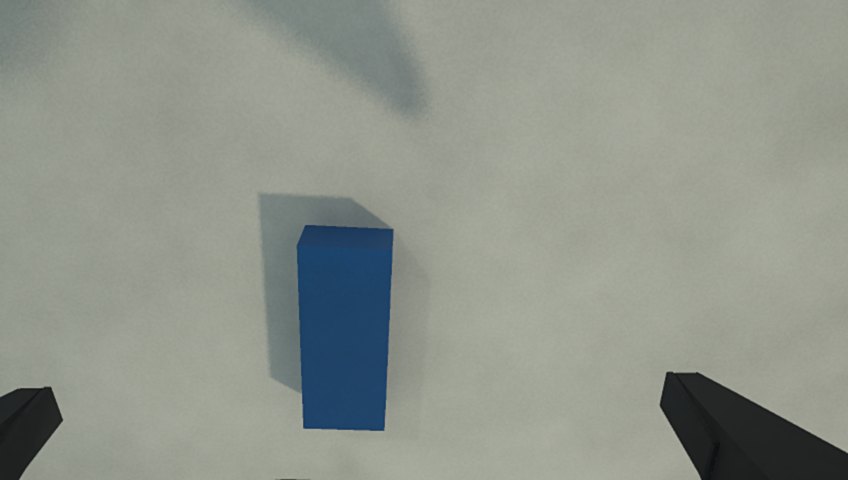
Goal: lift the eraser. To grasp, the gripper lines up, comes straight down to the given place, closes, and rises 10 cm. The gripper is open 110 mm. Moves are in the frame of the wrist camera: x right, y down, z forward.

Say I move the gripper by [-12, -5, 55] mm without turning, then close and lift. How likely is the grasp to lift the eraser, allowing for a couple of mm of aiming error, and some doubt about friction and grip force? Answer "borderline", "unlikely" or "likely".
likely

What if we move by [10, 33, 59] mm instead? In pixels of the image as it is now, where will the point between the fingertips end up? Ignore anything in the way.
[418, 456]
